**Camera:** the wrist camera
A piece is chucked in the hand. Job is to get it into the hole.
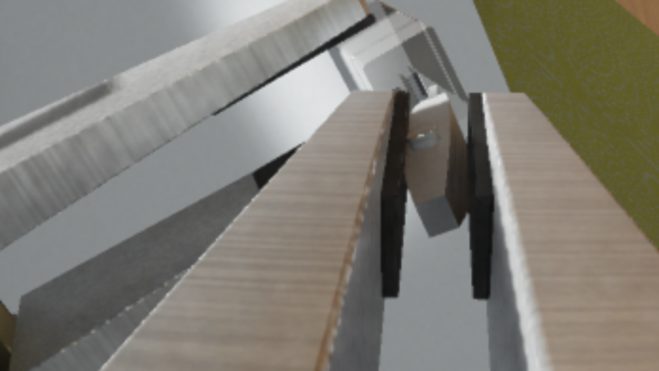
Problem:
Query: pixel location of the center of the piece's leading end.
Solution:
[438, 99]
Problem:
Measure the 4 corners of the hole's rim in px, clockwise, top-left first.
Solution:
[406, 78], [417, 72], [431, 101], [421, 107]
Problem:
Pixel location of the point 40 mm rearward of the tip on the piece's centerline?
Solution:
[437, 204]
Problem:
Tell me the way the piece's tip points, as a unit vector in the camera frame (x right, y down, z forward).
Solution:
[-0.01, -0.31, 0.95]
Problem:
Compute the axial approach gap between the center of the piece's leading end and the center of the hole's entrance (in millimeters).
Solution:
11.7 mm
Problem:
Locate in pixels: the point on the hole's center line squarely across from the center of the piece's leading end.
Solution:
[441, 106]
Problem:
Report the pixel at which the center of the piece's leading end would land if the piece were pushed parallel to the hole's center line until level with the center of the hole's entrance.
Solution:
[416, 83]
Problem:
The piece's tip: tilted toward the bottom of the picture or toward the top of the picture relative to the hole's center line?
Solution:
Up
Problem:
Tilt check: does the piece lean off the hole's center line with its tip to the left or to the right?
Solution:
Right
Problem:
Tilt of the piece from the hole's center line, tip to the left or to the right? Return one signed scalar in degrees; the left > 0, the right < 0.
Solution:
-20
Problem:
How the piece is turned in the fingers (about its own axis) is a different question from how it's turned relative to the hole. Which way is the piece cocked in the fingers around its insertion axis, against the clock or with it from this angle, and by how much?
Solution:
Against the clock, 23°
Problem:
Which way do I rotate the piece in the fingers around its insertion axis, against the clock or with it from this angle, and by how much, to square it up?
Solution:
With the clock, 23°
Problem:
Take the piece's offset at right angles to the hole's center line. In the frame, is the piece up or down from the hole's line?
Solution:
It's up from the line in the frame.
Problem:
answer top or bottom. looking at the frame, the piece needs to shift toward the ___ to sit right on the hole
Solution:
bottom
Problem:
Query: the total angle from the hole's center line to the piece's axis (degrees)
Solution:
21°
